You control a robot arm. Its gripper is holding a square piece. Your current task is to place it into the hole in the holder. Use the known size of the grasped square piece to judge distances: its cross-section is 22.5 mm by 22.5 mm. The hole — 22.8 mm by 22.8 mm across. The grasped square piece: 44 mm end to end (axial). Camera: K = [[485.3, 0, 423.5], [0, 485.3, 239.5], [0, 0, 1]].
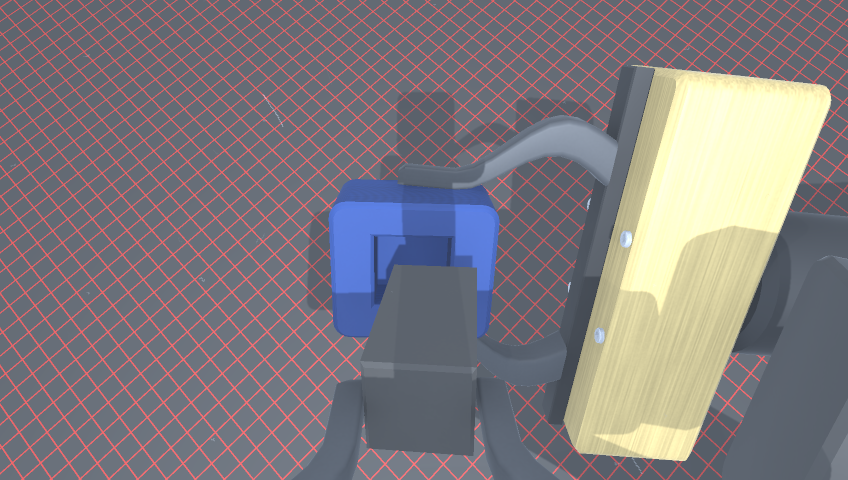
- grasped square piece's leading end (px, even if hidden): (435, 300)
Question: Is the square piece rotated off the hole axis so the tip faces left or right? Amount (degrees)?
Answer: right, 6.8°
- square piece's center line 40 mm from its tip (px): (420, 399)
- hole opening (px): (412, 273)
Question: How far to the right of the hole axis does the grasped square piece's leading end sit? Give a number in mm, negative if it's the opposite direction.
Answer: 7
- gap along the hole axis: 11 mm
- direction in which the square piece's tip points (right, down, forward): [0.10, -0.40, 0.91]
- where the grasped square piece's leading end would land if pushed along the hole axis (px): (434, 282)
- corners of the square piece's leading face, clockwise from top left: (397, 266), (473, 268), (471, 333), (400, 330)
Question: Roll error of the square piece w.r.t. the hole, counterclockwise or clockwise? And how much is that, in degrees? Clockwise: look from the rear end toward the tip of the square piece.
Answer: counterclockwise, 2.5°
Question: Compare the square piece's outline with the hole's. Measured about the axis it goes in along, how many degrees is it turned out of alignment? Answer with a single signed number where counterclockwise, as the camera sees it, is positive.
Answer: +2.5 degrees
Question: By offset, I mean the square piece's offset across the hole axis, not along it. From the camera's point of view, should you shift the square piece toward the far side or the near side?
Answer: The near side
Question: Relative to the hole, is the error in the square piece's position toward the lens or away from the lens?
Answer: Away from the lens
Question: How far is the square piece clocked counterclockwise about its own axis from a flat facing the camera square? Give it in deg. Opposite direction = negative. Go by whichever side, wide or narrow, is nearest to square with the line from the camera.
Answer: 7.7
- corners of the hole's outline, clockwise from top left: (373, 237), (452, 239), (448, 307), (374, 306)
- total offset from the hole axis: 7 mm
